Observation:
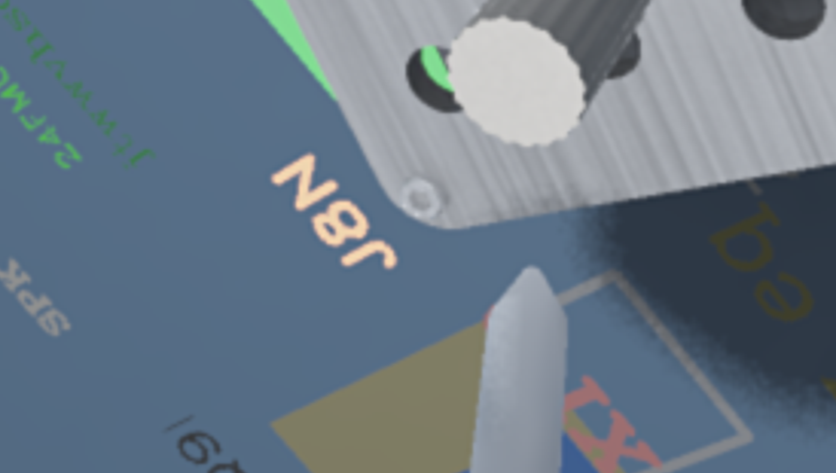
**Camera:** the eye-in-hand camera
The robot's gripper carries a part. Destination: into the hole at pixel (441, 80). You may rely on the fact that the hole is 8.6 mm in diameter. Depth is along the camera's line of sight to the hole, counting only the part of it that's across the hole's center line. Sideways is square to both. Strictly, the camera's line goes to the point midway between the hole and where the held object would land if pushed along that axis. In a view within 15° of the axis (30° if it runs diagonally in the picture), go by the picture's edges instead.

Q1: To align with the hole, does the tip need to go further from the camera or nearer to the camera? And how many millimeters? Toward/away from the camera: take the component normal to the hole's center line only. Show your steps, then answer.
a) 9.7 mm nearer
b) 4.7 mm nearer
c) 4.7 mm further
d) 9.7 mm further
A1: Tip at [532, 274], hole at [441, 80]
Gap along the axis ≈ 11.6 mm
Pushed straight in, it lands at [570, 207]
Its miss has a component of 31.9 px further from the camera
Scale that way ≈ 6.83 px/mm
Offset = 31.9 / 6.83 = 4.7 mm
Answer: b
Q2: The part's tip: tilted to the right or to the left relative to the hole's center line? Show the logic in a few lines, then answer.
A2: Tip at [532, 274]
20 mm back along its center line: [519, 423]
If it were straight, that would be at [453, 411]
The difference has a component of 60.5 px to the right
At about 10.78 px/mm, that's 60.5 / 10.78 = 5.6 mm
Its back end leans asin(5.6 / 20) = 16° that way, so its tip points to the left
Answer: Left
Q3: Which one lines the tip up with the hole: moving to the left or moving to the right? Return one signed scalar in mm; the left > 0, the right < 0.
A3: 19.9
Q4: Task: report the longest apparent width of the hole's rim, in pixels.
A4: 77 px
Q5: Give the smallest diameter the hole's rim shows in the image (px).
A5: 59 px
